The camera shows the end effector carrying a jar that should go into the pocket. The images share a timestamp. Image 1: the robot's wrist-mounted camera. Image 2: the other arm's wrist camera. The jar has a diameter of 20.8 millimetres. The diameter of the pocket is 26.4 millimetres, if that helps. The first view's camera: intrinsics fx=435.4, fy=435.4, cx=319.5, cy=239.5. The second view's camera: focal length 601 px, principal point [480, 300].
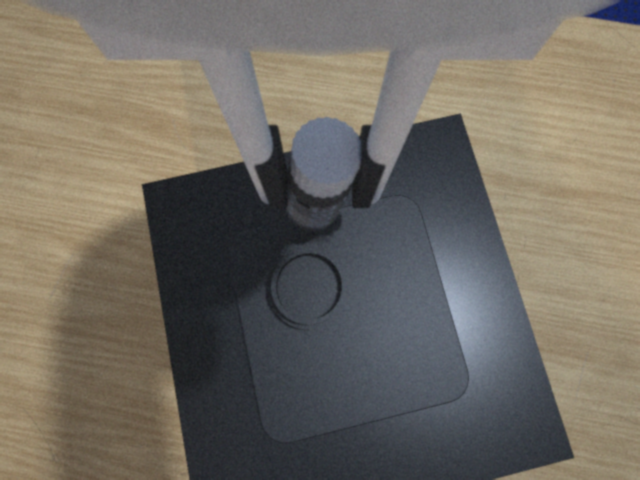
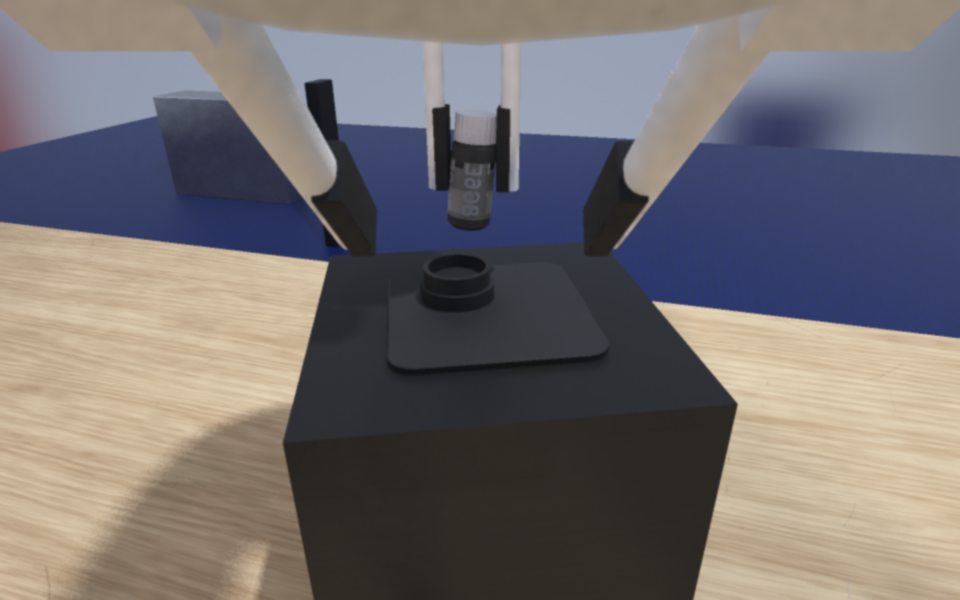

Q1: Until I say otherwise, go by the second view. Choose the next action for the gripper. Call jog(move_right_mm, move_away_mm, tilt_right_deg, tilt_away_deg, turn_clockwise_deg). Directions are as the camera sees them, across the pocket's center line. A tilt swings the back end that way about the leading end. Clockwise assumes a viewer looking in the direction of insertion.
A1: jog(-5.7, -29.5, -6, 0, 0)
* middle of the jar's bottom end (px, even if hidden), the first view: [312, 206]
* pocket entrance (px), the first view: [309, 285]
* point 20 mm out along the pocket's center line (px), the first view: [307, 280]
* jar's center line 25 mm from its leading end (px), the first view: [318, 184]
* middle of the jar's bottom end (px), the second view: [468, 224]
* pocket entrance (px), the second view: [456, 265]
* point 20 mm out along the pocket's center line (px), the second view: [455, 223]
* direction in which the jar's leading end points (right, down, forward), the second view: [-0.09, 0.89, 0.44]
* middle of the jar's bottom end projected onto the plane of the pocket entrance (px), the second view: [468, 241]
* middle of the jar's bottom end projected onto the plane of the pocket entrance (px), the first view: [312, 212]

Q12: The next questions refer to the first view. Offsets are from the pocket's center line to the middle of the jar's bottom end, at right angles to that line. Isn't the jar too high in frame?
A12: Yes

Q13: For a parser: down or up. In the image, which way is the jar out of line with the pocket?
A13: up
